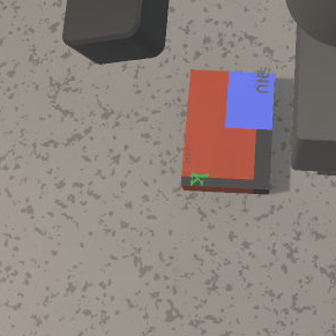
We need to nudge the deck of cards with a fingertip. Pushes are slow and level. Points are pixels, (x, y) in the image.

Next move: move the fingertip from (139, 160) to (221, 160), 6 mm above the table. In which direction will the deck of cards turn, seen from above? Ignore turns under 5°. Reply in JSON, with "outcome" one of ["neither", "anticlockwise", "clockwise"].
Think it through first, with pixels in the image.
In the image, it goes mostly right.
The center of mass is at (229, 131).
The push's line passes below the center of mass.
Pushing right, below the center of mass, turns it counterclockwise.
Answer: {"outcome": "anticlockwise"}
